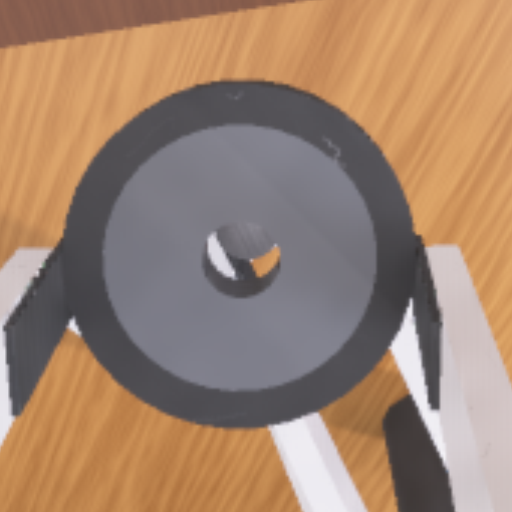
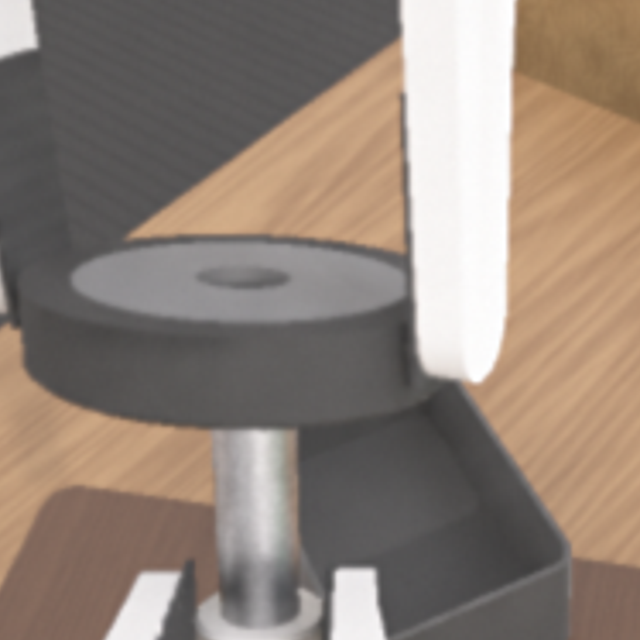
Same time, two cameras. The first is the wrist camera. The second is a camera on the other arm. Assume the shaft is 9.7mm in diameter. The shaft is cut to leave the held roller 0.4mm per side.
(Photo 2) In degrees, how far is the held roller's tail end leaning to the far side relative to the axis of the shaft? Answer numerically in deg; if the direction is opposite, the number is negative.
-1.6

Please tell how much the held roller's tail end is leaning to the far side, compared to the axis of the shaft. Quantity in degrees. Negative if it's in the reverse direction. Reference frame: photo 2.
-1.6

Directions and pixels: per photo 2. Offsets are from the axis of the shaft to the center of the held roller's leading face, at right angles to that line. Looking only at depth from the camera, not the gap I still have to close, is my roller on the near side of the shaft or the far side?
It's on the near side.

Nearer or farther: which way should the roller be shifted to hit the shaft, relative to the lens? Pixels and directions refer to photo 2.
Farther

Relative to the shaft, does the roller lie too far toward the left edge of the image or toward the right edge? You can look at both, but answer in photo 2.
It lies too far toward the left edge.

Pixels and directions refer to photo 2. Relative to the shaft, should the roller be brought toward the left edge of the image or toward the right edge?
It should be brought toward the right edge.

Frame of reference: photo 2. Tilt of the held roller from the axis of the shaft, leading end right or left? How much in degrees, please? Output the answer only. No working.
2.4 degrees left

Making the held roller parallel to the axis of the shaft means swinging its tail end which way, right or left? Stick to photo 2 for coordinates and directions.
Left
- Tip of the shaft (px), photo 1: x=247, y=227
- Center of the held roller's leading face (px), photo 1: x=244, y=244
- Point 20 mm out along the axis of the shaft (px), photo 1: x=232, y=259
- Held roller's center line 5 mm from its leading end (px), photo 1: x=242, y=252
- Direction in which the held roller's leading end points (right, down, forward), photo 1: [-0.07, -0.13, 0.99]
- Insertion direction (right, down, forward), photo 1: [-0.02, -0.12, 0.99]
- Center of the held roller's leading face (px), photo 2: x=244, y=359
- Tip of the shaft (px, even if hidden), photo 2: x=252, y=394
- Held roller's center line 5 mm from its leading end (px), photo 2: x=244, y=316
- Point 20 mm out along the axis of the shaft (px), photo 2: x=244, y=218
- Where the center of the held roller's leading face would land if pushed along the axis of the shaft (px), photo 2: x=245, y=398
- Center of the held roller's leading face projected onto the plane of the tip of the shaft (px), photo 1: x=247, y=237

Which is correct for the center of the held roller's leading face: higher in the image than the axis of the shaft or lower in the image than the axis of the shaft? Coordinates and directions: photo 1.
Lower

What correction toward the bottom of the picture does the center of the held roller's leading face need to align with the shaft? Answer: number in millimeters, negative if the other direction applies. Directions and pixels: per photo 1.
-1.5
